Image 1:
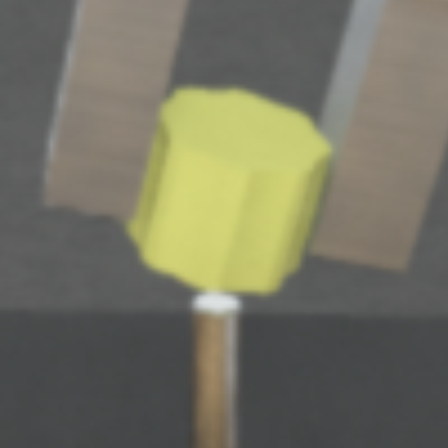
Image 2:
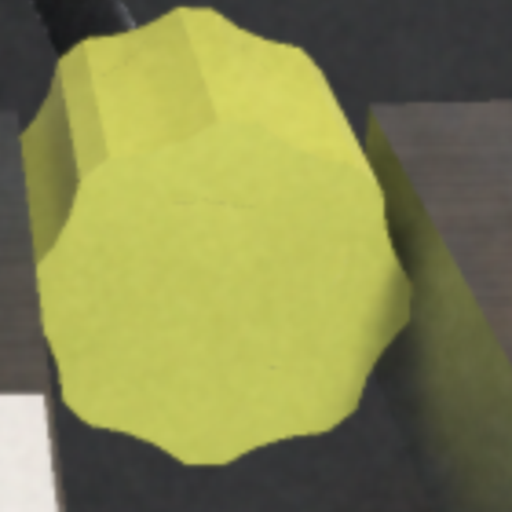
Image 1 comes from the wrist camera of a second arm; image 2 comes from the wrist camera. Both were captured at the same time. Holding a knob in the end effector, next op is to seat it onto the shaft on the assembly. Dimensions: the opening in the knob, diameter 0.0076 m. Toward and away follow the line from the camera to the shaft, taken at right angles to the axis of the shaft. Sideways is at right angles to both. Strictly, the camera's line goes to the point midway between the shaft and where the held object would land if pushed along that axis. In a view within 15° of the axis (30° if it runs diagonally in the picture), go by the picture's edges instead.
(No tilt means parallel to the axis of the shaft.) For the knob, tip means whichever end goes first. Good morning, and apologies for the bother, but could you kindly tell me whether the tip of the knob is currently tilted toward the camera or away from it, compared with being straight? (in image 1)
Away

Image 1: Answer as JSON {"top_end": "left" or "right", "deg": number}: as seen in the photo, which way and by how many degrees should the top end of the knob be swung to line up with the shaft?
{"top_end": "left", "deg": 11}

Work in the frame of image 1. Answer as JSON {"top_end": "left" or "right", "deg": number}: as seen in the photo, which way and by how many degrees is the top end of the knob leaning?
{"top_end": "right", "deg": 11}

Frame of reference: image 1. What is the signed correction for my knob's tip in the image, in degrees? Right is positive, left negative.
11°

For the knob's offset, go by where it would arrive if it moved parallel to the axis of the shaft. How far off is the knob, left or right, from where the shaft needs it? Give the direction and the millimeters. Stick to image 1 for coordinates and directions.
1.2 mm left
